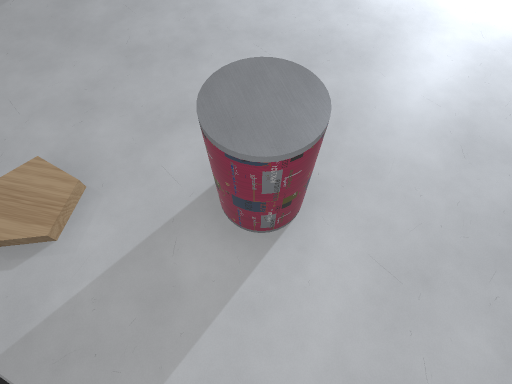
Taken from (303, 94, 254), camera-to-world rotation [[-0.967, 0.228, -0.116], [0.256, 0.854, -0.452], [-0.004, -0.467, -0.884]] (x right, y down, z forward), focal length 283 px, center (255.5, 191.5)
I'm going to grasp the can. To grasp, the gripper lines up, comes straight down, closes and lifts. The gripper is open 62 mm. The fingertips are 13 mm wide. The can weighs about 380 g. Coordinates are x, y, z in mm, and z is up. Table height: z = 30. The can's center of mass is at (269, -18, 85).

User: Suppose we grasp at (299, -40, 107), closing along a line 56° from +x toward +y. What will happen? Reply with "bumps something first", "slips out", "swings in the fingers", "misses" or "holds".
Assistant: slips out
